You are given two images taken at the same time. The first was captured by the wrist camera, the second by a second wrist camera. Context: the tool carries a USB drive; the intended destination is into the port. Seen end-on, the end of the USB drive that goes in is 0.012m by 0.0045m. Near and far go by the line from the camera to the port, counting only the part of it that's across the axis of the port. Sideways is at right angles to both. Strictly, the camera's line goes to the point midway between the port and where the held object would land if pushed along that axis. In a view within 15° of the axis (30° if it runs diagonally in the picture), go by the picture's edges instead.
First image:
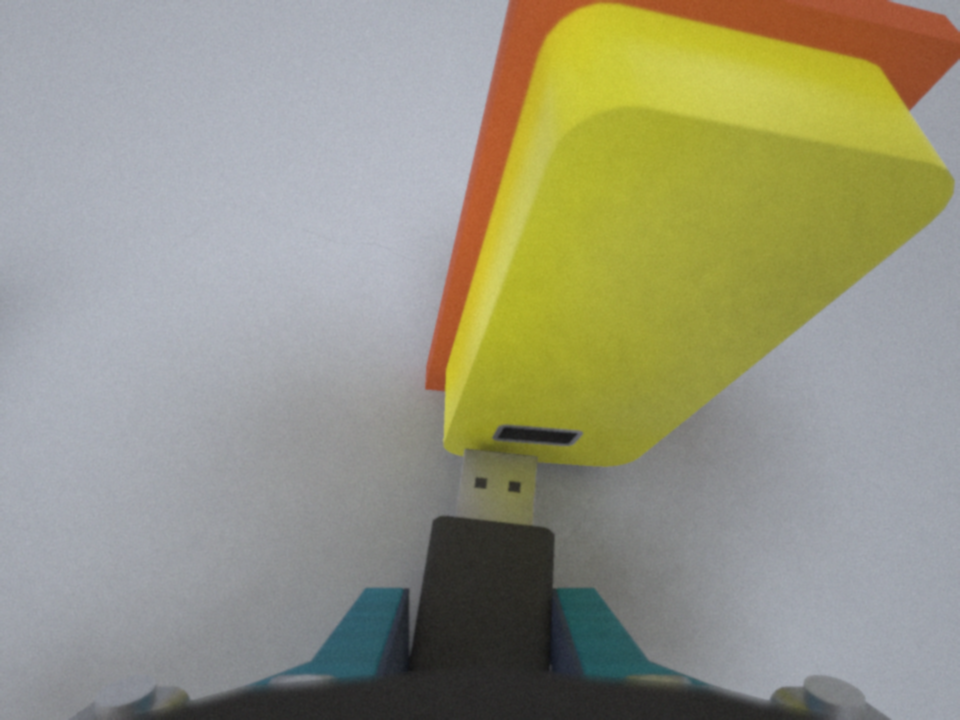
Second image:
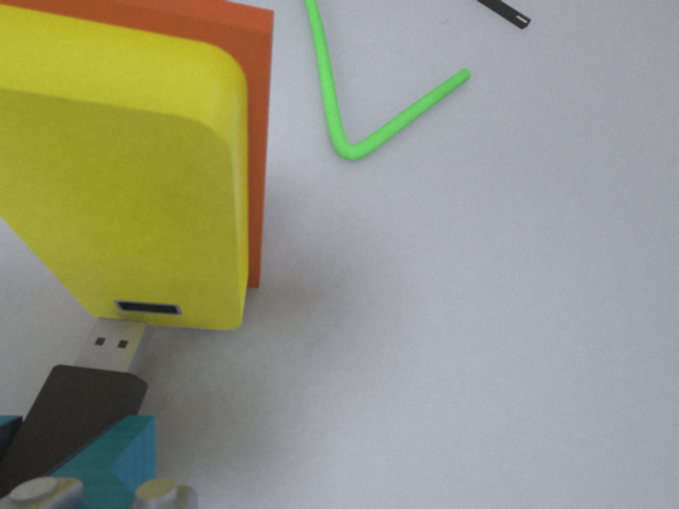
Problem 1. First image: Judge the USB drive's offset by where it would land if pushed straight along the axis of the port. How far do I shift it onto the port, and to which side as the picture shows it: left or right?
6 mm to the right

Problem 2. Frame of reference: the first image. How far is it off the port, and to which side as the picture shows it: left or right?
6 mm to the left

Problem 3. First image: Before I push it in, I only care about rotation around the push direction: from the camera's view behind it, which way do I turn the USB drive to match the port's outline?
Clockwise

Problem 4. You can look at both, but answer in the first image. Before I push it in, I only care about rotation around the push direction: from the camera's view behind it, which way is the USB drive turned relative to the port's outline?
Counterclockwise

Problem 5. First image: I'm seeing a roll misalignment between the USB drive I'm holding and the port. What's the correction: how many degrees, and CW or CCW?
11° CW

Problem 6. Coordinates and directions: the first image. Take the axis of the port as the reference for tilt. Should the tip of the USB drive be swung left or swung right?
It should be swung left.

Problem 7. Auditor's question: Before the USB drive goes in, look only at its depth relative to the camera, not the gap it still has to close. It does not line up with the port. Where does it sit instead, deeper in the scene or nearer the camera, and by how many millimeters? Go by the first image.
Deeper in the scene, 3 mm

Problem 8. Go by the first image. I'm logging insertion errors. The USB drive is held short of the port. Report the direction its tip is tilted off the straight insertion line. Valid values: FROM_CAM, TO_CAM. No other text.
FROM_CAM
